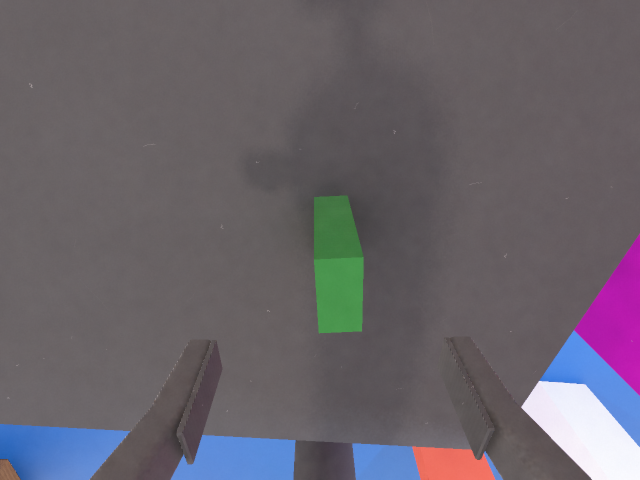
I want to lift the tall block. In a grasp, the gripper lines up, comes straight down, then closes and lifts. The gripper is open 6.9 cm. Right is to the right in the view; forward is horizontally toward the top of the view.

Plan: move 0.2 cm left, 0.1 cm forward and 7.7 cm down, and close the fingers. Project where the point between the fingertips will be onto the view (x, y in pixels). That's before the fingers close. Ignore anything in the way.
[320, 236]

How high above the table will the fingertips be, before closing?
5.0 cm

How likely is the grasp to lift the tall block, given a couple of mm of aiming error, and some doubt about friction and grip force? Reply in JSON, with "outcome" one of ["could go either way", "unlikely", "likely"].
{"outcome": "likely"}

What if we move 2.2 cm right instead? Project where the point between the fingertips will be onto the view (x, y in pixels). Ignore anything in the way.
[401, 352]

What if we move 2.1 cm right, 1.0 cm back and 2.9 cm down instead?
[377, 314]

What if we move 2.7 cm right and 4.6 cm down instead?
[386, 269]

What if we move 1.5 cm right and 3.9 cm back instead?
[369, 425]
